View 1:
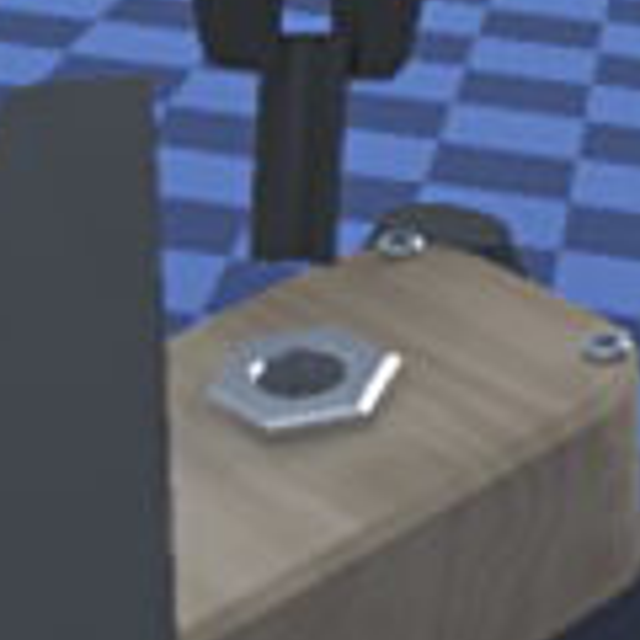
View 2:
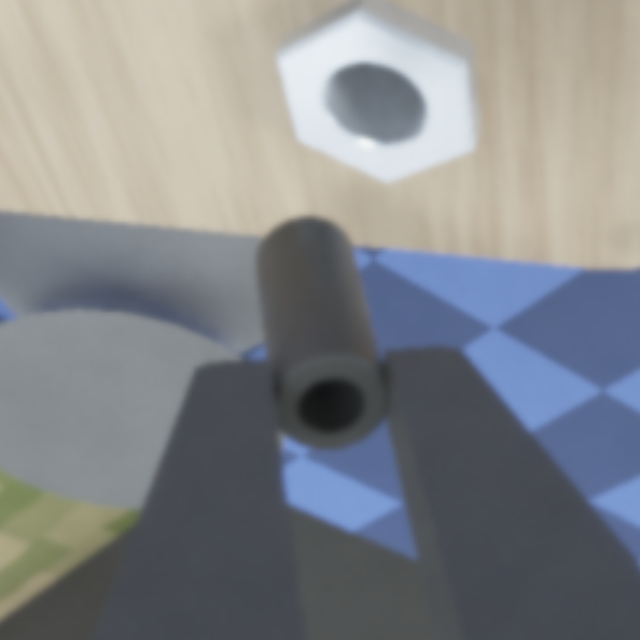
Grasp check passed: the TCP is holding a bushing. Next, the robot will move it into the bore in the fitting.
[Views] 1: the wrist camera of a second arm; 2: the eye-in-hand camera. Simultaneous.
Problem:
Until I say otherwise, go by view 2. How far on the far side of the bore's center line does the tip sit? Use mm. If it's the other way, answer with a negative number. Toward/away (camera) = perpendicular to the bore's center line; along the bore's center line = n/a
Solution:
+4
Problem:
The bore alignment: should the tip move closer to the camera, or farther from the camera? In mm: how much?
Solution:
4 mm closer
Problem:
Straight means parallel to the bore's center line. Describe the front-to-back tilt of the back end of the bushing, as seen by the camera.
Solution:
Leaning toward the camera
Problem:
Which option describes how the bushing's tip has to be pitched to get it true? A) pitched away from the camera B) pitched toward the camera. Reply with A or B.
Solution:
B
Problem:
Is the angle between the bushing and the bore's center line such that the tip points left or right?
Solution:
Left
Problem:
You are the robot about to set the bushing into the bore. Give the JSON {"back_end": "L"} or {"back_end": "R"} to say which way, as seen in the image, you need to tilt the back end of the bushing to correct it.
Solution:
{"back_end": "L"}
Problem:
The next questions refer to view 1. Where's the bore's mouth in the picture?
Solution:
(301, 371)
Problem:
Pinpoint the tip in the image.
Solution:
(291, 263)
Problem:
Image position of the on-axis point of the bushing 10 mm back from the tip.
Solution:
(299, 142)
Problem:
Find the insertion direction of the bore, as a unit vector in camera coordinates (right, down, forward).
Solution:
[0.13, 0.83, 0.54]
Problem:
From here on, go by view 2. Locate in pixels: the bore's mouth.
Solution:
(374, 106)
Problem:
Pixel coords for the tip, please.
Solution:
(304, 261)
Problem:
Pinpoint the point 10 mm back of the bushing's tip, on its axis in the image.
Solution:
(318, 332)
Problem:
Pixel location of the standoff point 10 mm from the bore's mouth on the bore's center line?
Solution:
(334, 203)
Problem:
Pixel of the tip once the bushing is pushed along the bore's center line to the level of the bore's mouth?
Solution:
(355, 137)
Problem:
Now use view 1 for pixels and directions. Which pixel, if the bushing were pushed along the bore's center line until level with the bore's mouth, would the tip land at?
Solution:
(307, 395)
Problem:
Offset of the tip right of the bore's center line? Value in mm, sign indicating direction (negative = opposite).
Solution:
0
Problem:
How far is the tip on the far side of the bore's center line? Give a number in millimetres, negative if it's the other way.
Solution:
-4
